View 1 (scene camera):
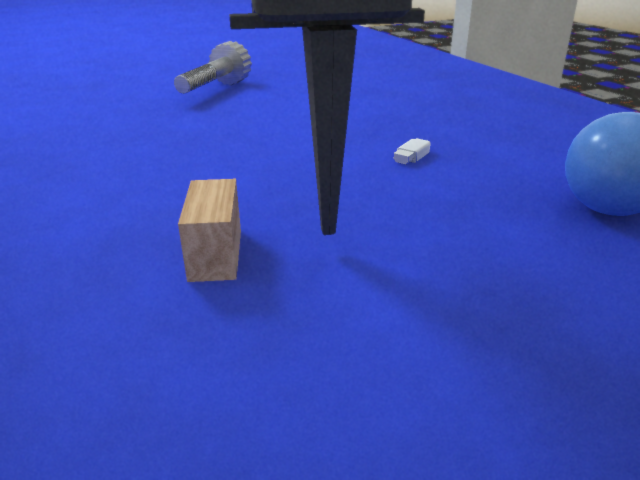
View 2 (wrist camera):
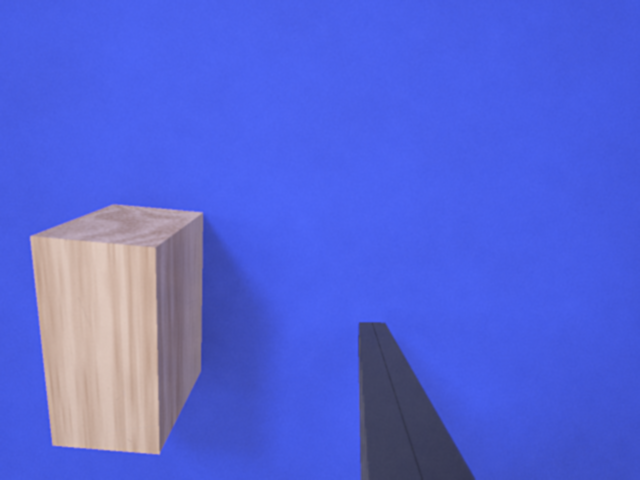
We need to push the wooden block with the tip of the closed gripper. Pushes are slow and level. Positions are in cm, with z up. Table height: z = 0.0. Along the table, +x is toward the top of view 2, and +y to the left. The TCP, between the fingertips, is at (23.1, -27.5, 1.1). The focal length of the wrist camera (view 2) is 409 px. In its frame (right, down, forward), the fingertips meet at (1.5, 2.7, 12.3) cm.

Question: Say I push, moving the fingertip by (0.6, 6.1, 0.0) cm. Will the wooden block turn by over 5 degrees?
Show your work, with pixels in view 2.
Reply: The push goes from (370, 329) to (166, 310).
In view 2, it goes mostly left.
The center of mass is at (134, 318). Projected to the push's height, it's at (144, 307).
The push's line passes through the center of mass.
Pushing left, through the center of mass, slides it with almost no turn.
Answer: No.

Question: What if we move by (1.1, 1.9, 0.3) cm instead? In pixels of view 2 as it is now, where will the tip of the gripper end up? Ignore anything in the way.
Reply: (307, 298)

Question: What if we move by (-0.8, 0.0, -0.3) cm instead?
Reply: (368, 346)
